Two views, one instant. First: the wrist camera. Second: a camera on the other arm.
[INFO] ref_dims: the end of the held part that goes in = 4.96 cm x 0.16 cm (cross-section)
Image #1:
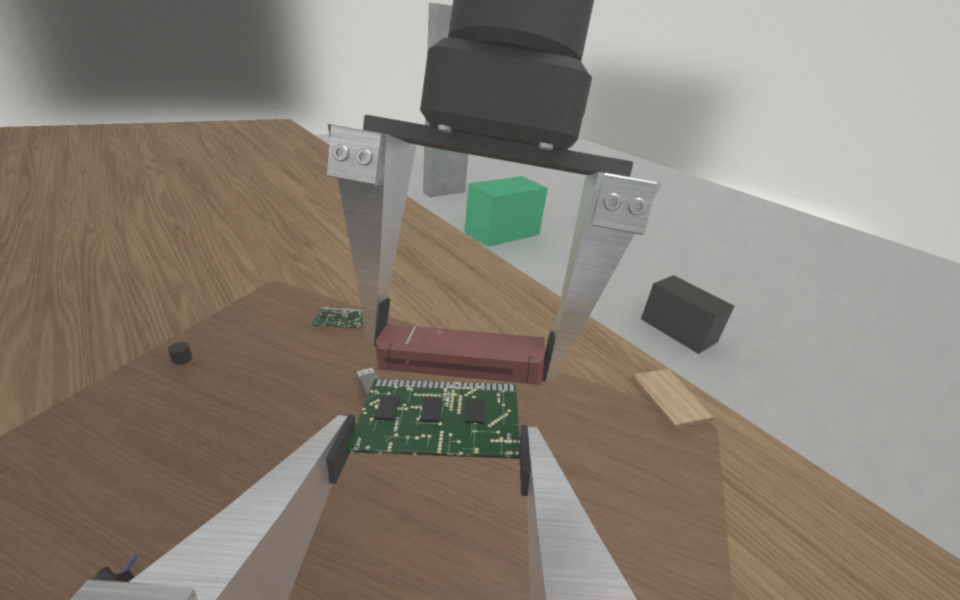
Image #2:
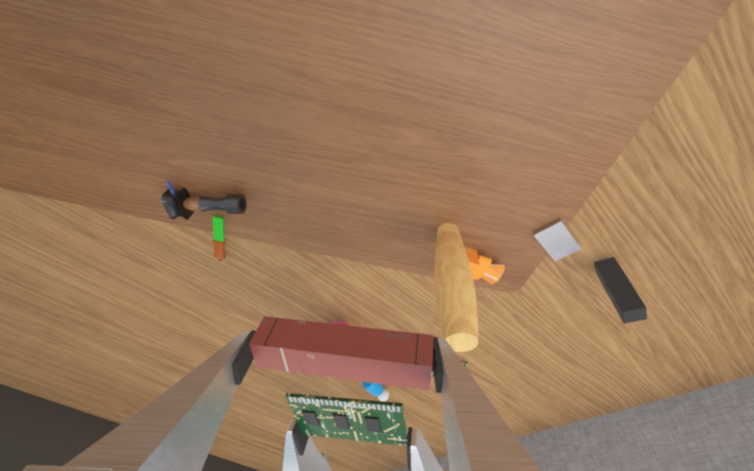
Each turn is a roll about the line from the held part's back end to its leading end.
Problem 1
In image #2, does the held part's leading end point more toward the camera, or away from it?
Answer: toward
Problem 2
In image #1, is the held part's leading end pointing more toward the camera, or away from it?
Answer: away
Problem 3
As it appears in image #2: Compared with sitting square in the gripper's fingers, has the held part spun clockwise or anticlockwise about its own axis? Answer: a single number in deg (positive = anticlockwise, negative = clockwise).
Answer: 0
